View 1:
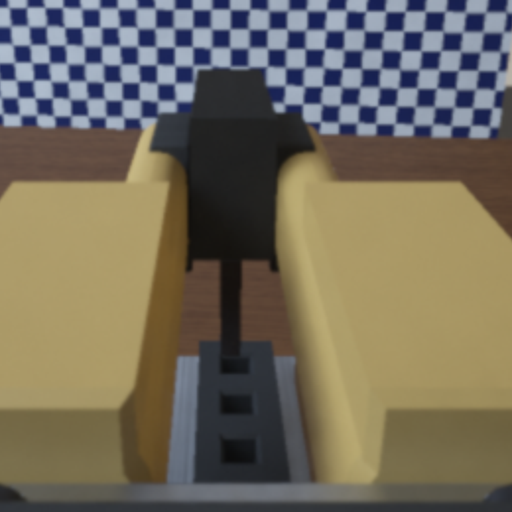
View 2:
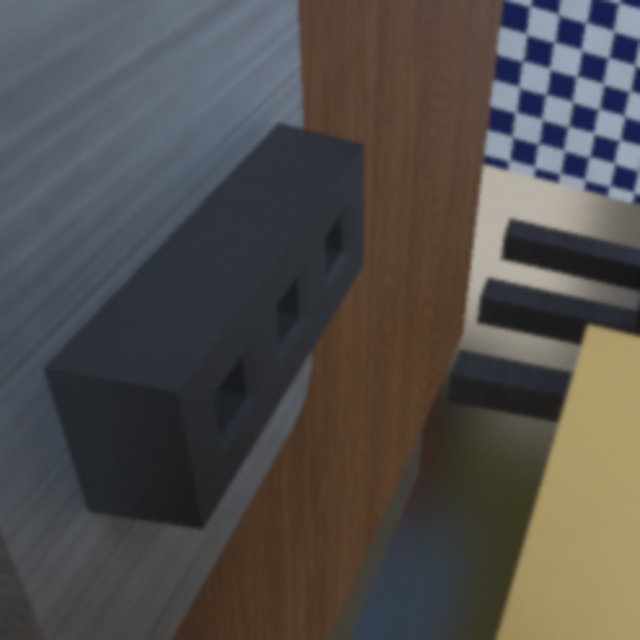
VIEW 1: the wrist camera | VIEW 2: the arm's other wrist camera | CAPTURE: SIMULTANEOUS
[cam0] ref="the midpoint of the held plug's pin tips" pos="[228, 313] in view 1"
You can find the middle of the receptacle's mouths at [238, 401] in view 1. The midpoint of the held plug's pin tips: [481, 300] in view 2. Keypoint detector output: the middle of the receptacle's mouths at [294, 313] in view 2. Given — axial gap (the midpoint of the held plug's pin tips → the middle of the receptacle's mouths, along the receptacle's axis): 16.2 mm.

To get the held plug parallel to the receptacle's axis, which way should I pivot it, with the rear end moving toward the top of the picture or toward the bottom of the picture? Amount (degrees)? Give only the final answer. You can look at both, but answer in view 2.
0°

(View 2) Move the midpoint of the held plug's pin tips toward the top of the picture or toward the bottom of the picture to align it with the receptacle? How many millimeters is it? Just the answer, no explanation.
down, 5.3 mm

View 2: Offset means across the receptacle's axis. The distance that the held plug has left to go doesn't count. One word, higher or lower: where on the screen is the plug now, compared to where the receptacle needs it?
higher

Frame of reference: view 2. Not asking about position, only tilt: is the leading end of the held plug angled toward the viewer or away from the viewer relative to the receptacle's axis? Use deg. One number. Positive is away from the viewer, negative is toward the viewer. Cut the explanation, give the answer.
-1

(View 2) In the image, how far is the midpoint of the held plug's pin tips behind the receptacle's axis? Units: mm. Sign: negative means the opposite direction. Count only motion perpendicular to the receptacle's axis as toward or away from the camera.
3.3

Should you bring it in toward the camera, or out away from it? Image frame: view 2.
In toward the camera

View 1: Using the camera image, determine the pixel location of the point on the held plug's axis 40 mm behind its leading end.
[230, 115]

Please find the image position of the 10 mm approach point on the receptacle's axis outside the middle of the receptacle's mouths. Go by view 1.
[239, 358]

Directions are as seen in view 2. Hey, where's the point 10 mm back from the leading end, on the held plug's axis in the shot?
[577, 320]

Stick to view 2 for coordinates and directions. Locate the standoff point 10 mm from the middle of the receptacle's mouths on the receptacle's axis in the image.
[402, 335]

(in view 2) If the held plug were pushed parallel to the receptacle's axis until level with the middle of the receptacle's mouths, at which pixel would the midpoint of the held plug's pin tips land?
[316, 263]

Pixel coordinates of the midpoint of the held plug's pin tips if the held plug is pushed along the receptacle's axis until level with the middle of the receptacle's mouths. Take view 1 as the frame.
[228, 381]
